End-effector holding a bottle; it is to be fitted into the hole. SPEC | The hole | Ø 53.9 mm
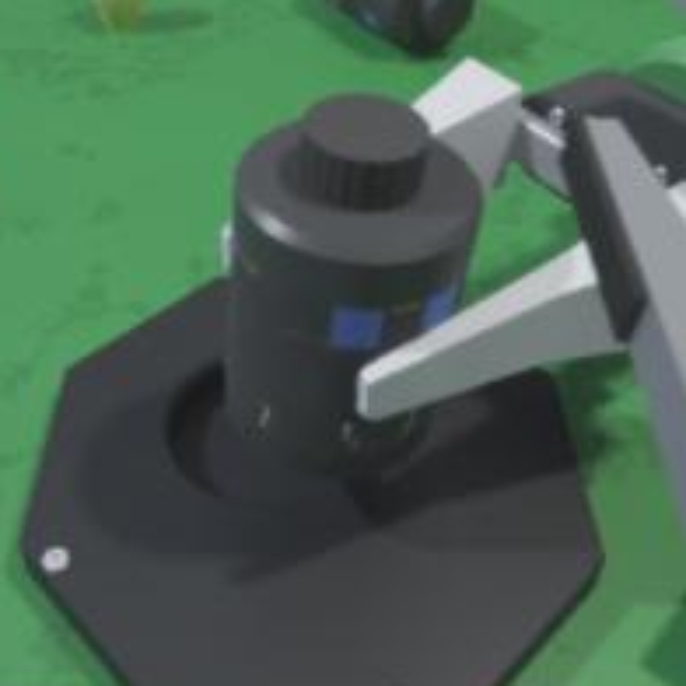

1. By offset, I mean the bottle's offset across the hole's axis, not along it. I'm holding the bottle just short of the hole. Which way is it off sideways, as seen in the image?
Right.
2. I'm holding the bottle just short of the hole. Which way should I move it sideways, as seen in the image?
Left.
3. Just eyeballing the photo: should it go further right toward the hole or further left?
It should go further left.
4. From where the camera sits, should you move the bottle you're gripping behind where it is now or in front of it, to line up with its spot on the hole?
Behind
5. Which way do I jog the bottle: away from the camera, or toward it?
away
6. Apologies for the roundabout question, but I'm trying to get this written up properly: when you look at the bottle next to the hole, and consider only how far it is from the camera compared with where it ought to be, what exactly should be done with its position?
Move it farther from the camera
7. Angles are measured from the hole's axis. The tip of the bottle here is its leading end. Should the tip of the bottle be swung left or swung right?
It should be swung right.
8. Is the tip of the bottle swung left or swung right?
It's swung left.
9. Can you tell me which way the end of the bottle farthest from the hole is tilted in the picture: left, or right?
Right
